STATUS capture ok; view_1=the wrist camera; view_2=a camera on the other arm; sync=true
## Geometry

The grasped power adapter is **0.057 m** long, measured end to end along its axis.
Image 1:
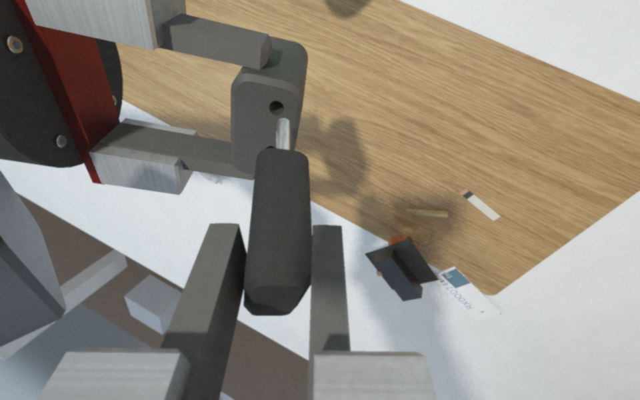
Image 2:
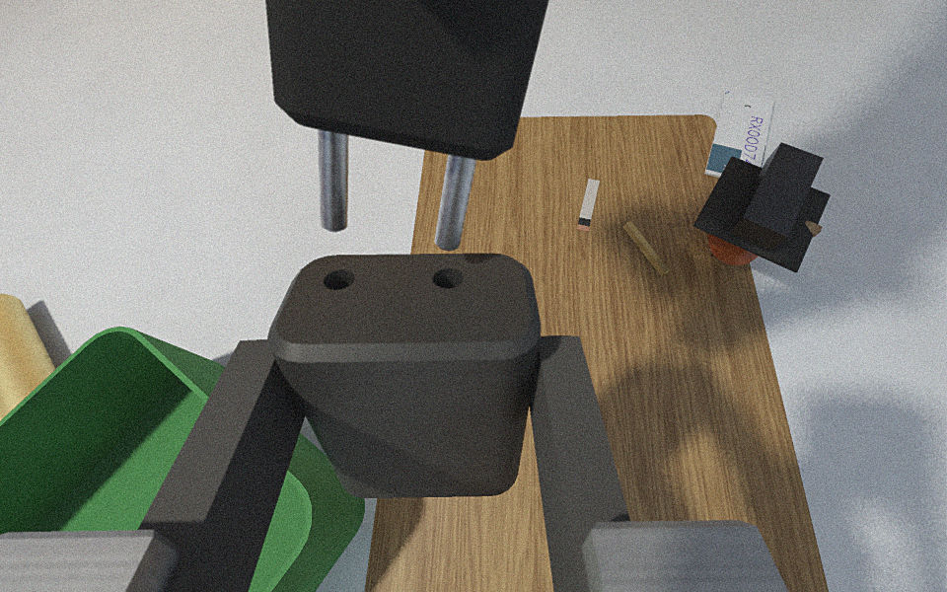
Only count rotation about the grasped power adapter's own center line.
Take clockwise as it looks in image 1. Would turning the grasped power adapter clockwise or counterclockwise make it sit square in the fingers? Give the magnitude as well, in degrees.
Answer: Counterclockwise, 12°
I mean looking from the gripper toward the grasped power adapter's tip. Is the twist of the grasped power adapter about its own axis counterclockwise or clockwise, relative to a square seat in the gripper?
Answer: Clockwise
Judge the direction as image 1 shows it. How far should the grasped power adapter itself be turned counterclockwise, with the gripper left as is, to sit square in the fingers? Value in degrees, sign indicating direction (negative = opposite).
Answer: +12
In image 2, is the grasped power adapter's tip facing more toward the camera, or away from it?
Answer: Away
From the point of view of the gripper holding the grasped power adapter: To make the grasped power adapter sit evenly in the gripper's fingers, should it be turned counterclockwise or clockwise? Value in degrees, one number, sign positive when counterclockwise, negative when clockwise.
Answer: +12
